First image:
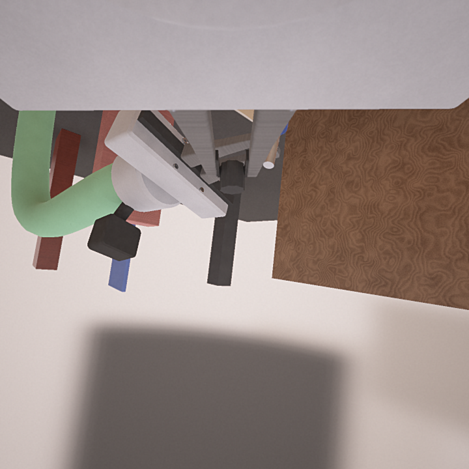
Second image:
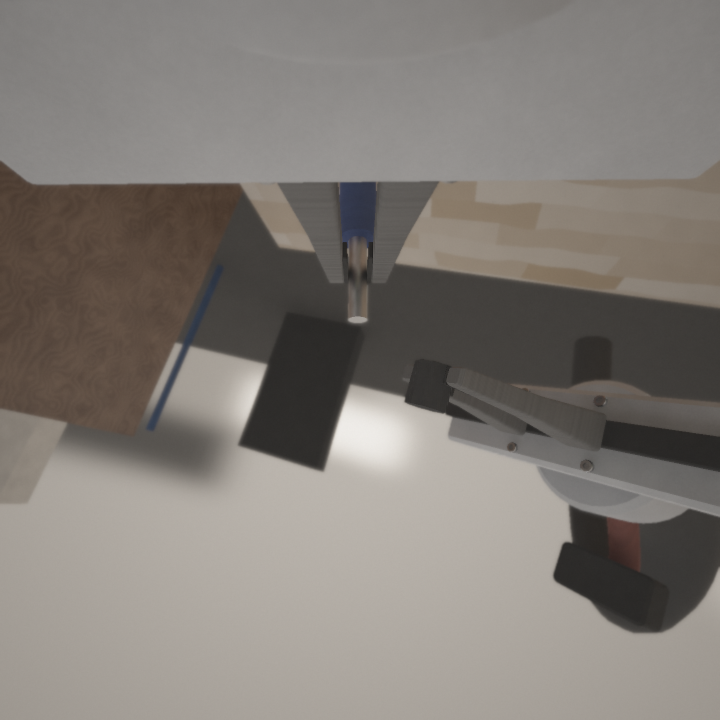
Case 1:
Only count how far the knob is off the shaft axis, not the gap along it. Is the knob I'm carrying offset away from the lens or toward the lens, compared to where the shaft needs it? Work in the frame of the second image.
It's offset toward the lens.
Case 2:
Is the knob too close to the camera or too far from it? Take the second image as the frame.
Too close
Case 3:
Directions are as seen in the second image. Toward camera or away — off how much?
4.5 mm toward the camera.
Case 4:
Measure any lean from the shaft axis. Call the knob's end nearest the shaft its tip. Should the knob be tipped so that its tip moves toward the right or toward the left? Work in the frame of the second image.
Its tip should move toward the left.
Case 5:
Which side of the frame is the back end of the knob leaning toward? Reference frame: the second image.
Left
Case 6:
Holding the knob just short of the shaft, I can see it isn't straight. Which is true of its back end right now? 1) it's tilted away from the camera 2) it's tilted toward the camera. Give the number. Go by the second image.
1
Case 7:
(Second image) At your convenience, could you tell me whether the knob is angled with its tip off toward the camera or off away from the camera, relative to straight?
Toward
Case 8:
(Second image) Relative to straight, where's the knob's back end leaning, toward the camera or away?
It's leaning away from the camera.
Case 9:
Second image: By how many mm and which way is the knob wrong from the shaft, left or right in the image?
27.5 mm right
